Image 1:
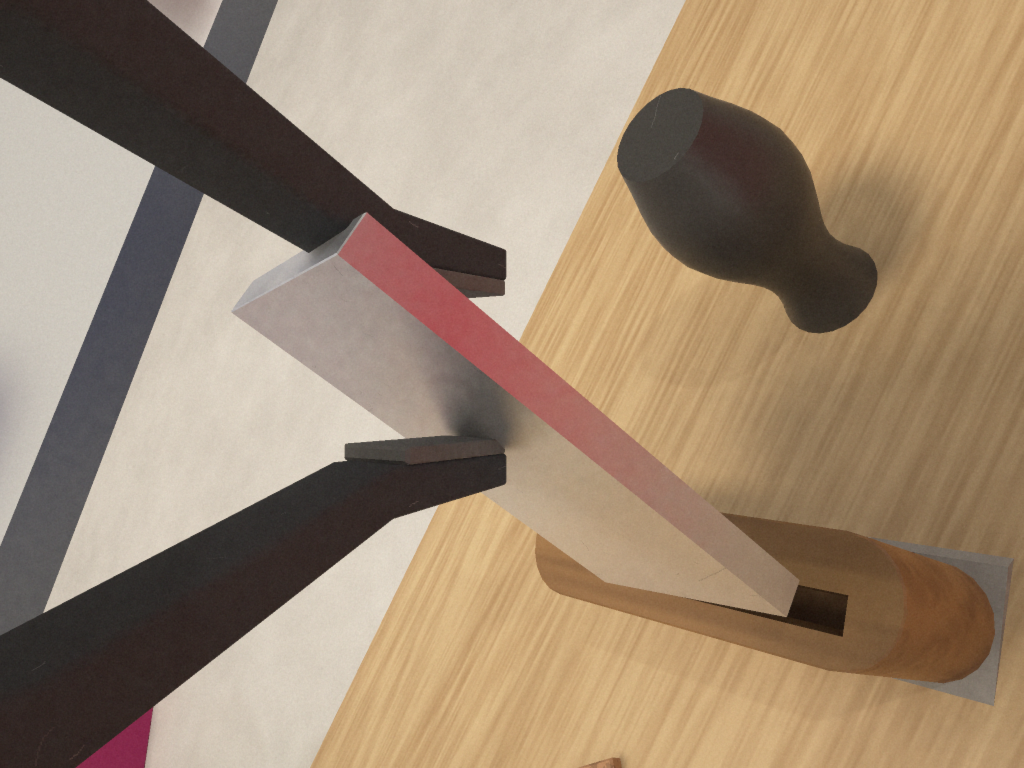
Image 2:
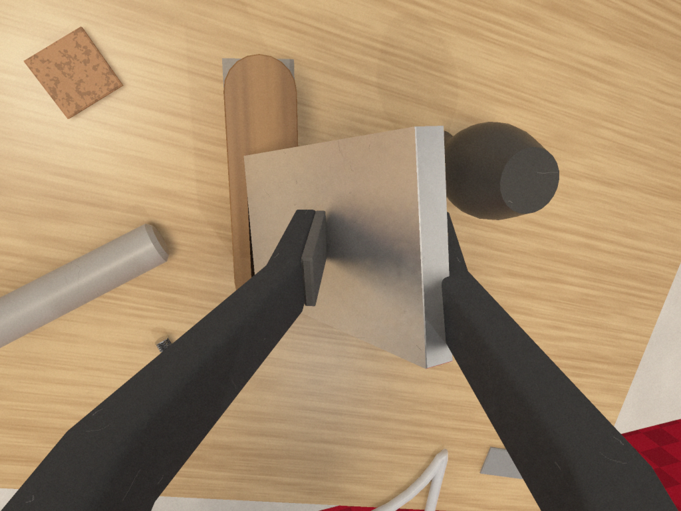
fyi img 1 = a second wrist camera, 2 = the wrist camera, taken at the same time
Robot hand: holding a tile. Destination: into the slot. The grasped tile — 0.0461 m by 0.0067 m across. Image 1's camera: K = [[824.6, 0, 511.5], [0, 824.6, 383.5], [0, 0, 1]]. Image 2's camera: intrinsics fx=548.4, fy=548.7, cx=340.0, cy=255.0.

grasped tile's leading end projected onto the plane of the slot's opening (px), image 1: (721, 587)

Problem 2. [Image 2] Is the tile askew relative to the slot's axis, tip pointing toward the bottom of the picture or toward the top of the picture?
down
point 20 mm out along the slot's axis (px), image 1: (668, 577)
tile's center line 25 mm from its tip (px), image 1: (605, 514)
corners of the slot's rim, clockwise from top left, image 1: (642, 552), (848, 595), (842, 637), (636, 585)

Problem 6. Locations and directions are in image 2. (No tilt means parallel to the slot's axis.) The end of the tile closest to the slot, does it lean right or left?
It leans left.
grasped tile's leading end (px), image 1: (692, 581)
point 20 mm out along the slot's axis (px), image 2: (260, 238)
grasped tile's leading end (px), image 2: (259, 224)
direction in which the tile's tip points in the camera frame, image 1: [0.70, 0.57, 0.42]
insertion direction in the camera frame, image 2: [-0.17, -0.27, 0.95]
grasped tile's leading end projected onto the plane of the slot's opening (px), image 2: (258, 218)

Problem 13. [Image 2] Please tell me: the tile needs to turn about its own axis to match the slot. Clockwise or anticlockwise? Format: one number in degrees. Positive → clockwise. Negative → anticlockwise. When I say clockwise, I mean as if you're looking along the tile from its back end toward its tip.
1

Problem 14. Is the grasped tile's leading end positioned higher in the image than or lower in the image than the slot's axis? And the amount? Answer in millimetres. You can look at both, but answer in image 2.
2.3 mm higher

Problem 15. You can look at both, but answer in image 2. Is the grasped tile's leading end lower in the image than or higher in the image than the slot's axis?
higher
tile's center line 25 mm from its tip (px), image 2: (289, 228)
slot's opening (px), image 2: (258, 224)
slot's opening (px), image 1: (731, 589)
